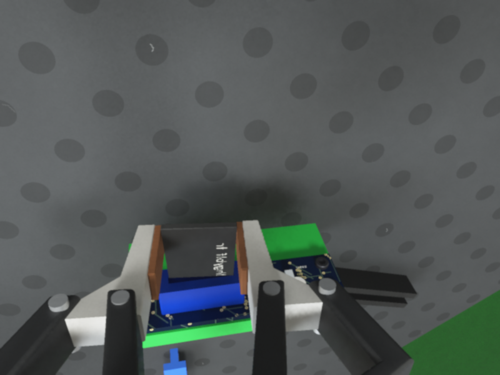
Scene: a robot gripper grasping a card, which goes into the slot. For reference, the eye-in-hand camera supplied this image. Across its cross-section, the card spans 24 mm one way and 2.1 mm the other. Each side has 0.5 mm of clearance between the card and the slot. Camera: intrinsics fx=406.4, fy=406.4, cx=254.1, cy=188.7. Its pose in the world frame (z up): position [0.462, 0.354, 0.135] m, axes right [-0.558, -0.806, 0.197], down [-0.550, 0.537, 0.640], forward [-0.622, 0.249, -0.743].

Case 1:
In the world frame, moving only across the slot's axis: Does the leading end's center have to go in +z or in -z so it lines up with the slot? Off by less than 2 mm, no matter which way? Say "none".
none
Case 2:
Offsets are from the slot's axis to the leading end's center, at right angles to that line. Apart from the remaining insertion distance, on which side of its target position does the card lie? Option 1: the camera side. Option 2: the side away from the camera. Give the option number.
1
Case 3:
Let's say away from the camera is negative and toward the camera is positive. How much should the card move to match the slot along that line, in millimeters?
-1 mm
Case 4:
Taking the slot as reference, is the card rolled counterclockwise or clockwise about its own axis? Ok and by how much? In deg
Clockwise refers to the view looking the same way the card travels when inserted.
Clockwise, 5.6 deg
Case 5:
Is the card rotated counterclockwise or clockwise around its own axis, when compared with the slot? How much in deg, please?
Clockwise, 5.6 deg
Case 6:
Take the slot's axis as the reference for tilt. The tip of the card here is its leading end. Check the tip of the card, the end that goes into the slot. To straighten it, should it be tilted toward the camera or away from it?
Toward the camera
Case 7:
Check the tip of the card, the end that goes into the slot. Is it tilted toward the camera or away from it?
Away from it
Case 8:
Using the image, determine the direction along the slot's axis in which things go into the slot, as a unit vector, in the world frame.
[-0.79, 0.61, 0.00]
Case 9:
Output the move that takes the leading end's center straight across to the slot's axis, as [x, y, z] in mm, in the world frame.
[0.0, 0.0, -1.1]
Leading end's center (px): (201, 274)
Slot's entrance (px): (201, 276)
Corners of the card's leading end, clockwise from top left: (169, 273), (233, 270), (233, 275), (168, 278)
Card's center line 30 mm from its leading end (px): (199, 229)
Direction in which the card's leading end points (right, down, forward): [-0.08, 0.64, 0.76]
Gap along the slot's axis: 3 mm
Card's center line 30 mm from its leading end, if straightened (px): (198, 217)
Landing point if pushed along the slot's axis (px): (201, 278)
